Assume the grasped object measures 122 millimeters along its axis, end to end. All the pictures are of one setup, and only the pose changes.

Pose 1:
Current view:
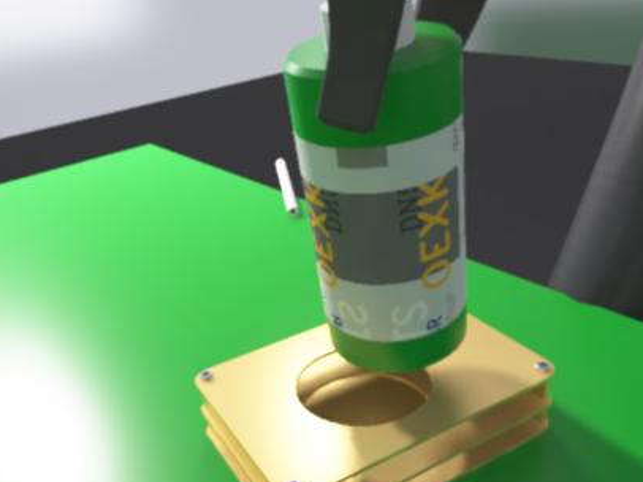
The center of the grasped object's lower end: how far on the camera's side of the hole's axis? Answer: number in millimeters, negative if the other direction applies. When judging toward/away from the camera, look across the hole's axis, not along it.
-8
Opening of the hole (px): (362, 382)
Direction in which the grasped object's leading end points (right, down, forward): [0.14, 0.80, 0.59]

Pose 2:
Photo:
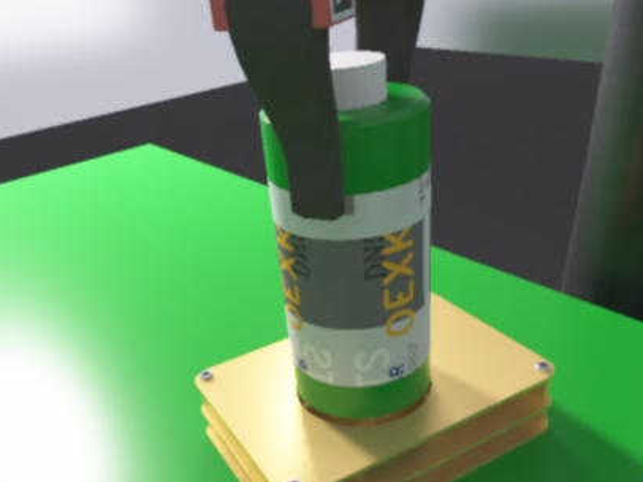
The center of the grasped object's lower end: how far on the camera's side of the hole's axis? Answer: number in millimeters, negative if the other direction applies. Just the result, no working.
0
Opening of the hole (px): (362, 382)
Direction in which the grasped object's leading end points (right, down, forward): [0.08, 0.85, 0.52]

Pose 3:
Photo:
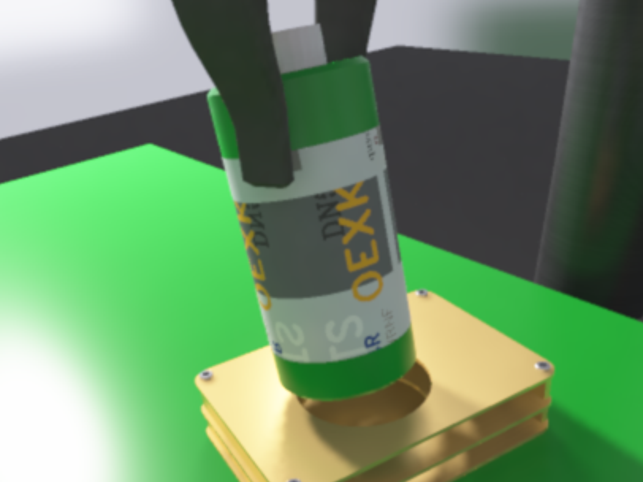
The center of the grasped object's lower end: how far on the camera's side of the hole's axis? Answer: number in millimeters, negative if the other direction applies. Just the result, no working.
6
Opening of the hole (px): (362, 382)
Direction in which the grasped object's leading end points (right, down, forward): [0.20, 0.91, 0.37]

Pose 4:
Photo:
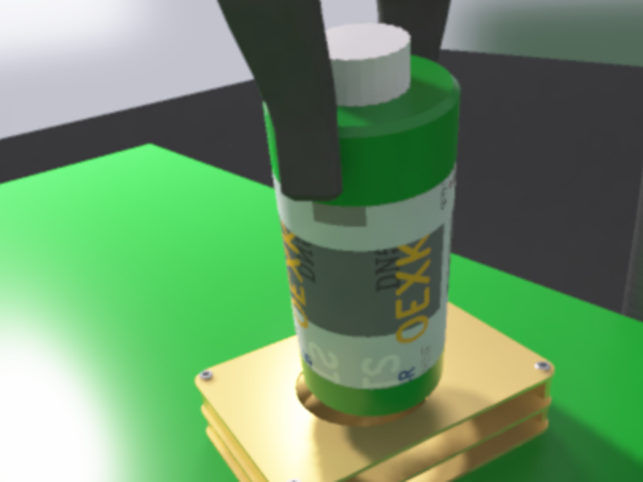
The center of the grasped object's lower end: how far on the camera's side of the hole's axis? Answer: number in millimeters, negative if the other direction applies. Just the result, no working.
7
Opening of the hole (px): (362, 382)
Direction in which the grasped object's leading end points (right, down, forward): [0.08, 0.74, 0.67]

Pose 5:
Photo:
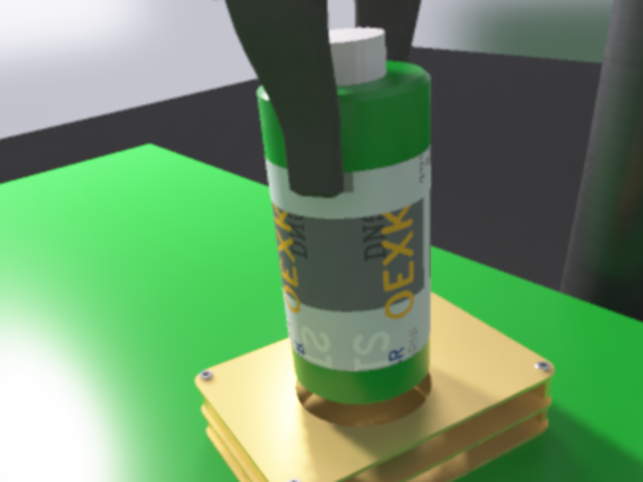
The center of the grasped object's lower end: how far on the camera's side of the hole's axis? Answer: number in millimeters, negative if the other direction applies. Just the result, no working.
0
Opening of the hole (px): (362, 382)
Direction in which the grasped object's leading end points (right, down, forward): [0.08, 0.85, 0.52]

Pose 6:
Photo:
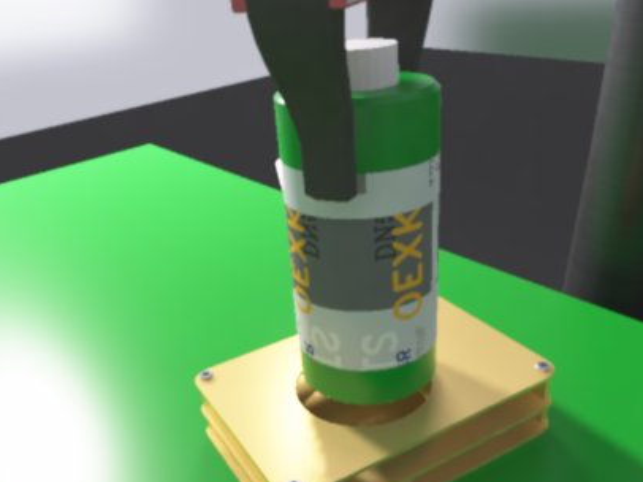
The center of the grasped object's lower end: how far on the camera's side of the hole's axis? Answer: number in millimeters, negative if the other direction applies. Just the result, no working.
-3
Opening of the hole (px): (362, 382)
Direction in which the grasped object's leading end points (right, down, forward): [0.07, 0.87, 0.49]

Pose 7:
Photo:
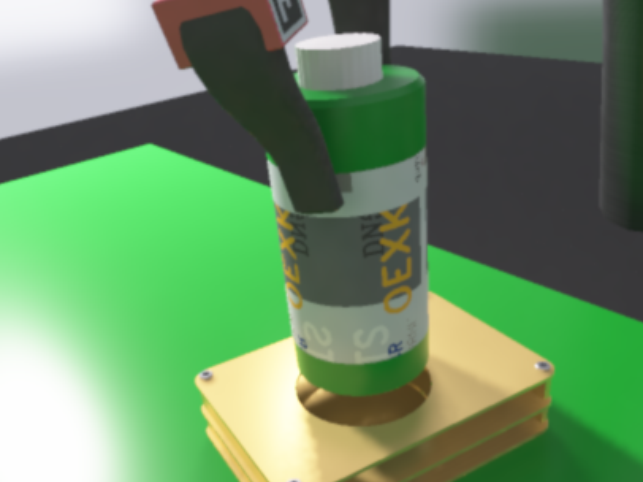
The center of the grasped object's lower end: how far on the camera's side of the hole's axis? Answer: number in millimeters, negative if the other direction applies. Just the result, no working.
-9
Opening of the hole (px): (362, 382)
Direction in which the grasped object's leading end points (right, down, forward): [0.09, 0.85, 0.52]

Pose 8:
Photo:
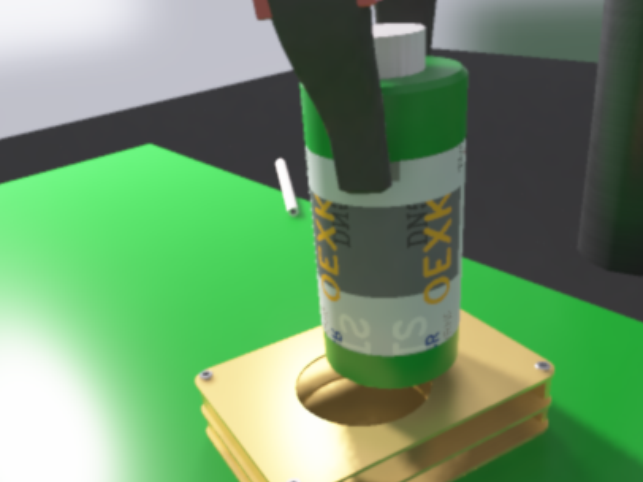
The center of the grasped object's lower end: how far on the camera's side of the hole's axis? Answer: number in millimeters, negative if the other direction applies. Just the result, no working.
-10
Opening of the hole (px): (362, 382)
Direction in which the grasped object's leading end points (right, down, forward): [0.08, 0.85, 0.52]
